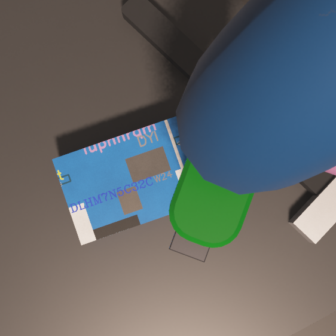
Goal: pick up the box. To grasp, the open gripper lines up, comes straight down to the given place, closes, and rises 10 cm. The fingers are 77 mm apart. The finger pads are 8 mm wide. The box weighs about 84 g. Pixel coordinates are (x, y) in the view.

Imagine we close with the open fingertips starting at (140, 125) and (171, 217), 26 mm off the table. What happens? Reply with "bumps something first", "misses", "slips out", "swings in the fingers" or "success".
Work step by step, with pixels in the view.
Way in: clear.
The fingers overlap it by 15 mm from their tips.
Width at the pads: 69 mm
Once gripped, the pads press on it head-on.
Weight: about 84 g
Center of mass: (139, 178), 15 mm horizontally from the middle of where it's gripped
The pads can hold that.
Answer: success
